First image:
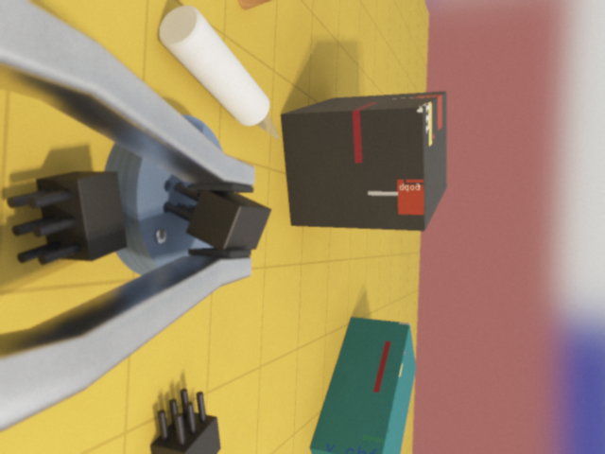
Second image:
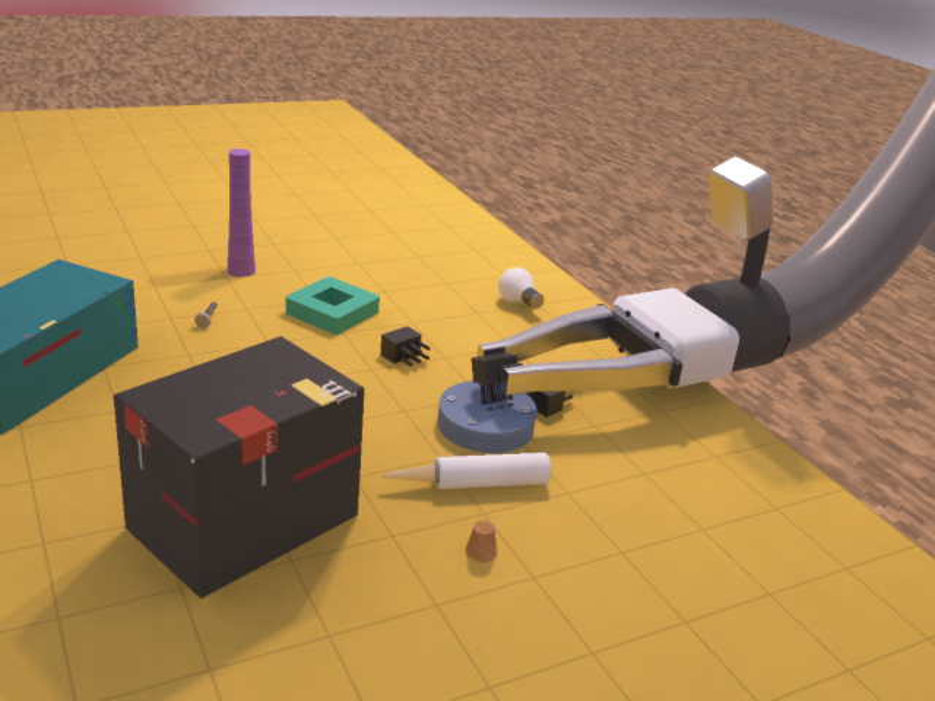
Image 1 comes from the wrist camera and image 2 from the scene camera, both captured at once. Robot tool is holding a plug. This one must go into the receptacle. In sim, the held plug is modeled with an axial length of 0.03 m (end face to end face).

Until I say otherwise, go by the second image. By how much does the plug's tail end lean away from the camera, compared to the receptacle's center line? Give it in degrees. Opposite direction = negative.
+18

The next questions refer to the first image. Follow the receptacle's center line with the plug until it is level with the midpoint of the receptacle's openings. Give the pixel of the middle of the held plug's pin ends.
(180, 198)

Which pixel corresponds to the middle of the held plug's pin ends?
(185, 198)

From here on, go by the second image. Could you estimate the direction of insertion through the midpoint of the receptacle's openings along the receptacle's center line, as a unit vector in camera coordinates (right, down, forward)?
[-0.10, 0.87, 0.48]

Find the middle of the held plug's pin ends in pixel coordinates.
(497, 400)

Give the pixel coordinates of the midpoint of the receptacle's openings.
(496, 403)

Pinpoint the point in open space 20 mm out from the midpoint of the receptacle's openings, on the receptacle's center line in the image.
(500, 377)

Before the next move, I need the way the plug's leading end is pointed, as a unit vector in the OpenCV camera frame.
[0.08, 0.98, 0.17]

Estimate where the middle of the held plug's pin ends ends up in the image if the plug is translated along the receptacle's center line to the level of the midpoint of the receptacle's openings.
(496, 403)

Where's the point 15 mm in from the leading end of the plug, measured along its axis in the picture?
(495, 378)

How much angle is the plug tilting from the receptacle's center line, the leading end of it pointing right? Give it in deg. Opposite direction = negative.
+11

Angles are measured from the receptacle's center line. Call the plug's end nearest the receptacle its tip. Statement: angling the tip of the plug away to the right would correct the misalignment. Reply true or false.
false

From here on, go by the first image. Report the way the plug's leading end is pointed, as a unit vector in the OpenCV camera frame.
[-0.85, -0.40, 0.36]

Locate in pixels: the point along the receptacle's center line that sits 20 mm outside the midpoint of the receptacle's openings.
(226, 199)

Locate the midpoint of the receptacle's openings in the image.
(180, 198)

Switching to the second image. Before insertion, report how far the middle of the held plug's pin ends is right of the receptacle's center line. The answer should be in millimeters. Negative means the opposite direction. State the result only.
0

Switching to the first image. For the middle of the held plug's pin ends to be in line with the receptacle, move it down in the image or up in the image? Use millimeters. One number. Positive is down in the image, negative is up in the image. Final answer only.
0
